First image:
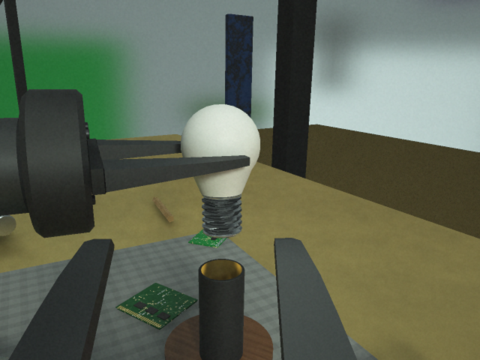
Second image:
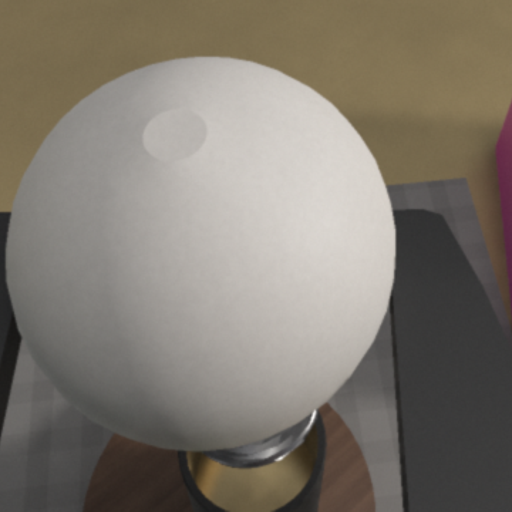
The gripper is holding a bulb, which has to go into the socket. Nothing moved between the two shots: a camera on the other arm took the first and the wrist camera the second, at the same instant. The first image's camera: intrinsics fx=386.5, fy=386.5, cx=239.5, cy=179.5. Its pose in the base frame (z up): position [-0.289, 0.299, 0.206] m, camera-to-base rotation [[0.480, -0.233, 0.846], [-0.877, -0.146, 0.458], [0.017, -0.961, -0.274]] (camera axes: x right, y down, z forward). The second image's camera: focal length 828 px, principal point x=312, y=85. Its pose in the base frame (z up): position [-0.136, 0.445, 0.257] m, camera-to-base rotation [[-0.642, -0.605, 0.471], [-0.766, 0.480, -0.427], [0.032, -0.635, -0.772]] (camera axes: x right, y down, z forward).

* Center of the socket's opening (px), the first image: x=221, y=269
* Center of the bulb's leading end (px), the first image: x=222, y=231
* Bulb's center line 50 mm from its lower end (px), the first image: x=220, y=154
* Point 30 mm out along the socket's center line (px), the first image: x=221, y=227
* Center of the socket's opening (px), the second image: x=252, y=442
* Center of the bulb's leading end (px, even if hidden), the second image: x=249, y=396
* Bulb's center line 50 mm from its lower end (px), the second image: x=212, y=266
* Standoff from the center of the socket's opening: 27.0 mm
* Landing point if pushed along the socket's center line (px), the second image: x=253, y=441
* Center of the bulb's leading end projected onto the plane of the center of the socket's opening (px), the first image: x=222, y=269
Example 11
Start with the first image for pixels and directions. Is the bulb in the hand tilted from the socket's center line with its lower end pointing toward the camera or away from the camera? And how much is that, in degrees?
Toward, 4 degrees
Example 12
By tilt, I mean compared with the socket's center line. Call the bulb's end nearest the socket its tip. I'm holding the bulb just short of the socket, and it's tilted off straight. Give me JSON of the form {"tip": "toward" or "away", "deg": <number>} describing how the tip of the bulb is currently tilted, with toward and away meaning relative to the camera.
{"tip": "toward", "deg": 4}
